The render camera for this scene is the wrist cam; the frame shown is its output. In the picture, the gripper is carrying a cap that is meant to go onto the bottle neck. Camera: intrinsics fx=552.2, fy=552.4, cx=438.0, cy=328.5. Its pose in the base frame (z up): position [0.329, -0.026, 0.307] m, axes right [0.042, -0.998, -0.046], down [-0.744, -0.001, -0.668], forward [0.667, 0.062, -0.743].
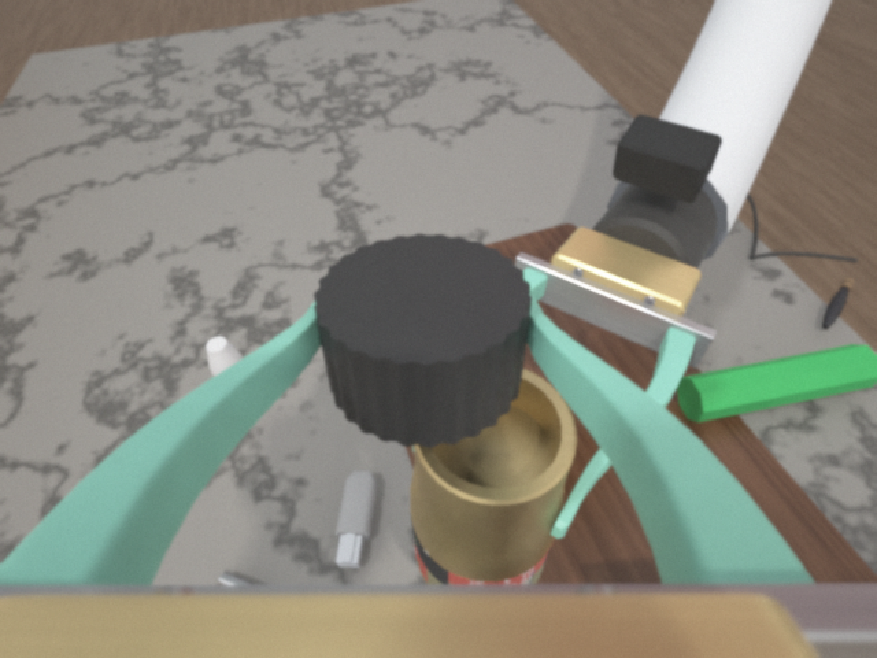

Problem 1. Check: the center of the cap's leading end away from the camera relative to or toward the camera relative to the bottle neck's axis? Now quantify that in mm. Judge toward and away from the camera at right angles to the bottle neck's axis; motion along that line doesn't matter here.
7 mm away
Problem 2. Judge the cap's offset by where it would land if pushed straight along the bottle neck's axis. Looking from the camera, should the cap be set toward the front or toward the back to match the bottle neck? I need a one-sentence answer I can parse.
It should be set toward the front.
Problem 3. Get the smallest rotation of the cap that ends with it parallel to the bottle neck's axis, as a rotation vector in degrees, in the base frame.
[0, -9, 0]
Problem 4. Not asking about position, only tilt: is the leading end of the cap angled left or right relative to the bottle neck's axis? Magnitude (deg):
0°
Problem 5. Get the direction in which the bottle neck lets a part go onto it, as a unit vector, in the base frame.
[0.01, 0.04, -1.00]
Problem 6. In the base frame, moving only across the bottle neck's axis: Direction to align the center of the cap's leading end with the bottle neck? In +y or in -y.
-y
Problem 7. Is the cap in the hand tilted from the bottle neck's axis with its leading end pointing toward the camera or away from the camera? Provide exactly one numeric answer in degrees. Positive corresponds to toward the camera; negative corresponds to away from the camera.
9
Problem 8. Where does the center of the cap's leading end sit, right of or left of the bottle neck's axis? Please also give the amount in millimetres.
20 mm left
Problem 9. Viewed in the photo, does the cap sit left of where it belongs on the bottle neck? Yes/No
Yes
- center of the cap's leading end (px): [425, 370]
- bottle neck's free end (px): [494, 425]
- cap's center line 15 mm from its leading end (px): [424, 329]
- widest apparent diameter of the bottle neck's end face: 158 px
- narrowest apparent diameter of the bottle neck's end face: 136 px
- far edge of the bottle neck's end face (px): [493, 363]
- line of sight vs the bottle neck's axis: 32°
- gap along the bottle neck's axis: 16 mm
